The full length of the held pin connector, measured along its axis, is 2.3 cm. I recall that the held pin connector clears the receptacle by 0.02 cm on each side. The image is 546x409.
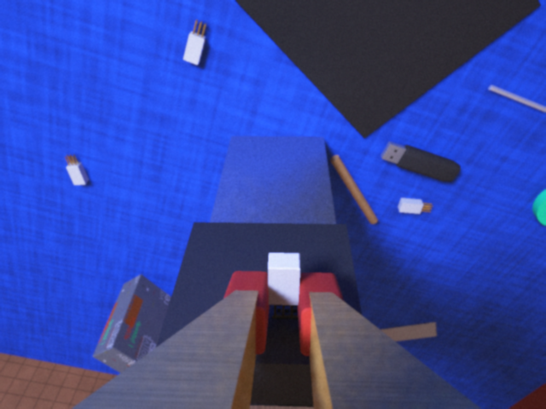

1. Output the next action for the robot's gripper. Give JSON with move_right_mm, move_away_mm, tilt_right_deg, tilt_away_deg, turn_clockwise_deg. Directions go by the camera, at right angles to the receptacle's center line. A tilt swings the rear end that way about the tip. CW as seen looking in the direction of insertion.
{"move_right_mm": 1.2, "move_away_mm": 2.5, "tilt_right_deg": 0, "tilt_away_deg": 0, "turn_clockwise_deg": 0}
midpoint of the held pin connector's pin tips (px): (283, 313)
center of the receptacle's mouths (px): (287, 307)
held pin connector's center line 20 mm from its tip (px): (284, 268)
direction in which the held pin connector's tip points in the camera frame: [0.01, 0.79, 0.61]
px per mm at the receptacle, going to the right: 3.2
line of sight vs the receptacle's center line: 38.1 degrees
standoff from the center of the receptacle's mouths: 0 mm
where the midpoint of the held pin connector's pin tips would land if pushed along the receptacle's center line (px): (283, 313)
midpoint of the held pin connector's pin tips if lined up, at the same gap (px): (287, 307)
